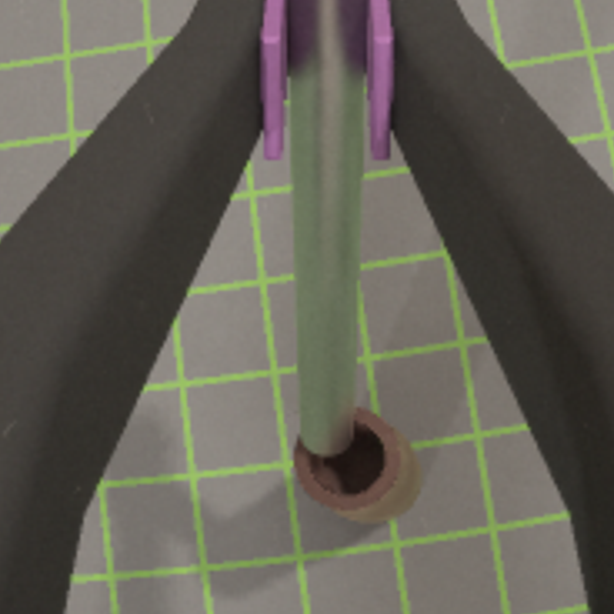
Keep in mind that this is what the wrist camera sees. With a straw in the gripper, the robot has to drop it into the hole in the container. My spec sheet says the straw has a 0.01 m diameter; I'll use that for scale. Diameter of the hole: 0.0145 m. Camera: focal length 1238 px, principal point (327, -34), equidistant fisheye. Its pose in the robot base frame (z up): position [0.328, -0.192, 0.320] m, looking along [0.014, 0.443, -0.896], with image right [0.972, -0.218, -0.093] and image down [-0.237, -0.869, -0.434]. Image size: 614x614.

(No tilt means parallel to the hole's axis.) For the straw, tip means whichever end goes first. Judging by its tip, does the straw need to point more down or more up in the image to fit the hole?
up

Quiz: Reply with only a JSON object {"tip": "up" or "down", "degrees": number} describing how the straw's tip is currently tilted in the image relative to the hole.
{"tip": "down", "degrees": 24}

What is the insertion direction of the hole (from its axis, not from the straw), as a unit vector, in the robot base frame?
[0.00, 0.00, -1.00]

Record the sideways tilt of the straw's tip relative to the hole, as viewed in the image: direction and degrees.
Left, 5°

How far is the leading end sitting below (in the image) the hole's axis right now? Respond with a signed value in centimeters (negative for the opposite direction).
-0.48

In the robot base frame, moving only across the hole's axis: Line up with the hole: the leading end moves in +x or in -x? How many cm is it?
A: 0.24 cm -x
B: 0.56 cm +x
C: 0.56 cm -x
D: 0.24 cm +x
D

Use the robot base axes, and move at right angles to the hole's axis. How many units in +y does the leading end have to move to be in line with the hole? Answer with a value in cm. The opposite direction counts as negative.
-0.54

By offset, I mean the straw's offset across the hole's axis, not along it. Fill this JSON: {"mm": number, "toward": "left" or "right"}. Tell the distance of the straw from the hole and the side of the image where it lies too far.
{"mm": 3.5, "toward": "left"}

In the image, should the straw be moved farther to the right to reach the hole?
Yes

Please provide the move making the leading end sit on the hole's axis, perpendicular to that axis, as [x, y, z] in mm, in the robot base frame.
[2.4, -5.4, 0.0]

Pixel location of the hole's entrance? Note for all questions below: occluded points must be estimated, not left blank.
(346, 458)

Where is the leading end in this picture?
(327, 432)

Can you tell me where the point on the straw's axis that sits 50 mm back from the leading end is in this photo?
(327, 280)

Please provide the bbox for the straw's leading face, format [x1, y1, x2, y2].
[300, 409, 353, 455]

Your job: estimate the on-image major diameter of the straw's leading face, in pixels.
54 px

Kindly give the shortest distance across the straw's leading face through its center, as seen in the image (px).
46 px

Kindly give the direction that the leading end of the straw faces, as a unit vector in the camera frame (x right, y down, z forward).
[0.00, 0.76, 0.65]

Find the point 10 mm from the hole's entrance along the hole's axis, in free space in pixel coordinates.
(342, 455)

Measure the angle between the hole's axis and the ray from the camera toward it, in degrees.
5°

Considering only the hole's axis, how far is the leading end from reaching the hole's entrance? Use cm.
Can't tell exactly from nearly end-on: probably 0.00 to 1.20 cm. A side view would help.

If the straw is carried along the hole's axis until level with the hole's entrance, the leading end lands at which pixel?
(328, 433)

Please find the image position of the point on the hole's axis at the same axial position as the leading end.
(345, 457)
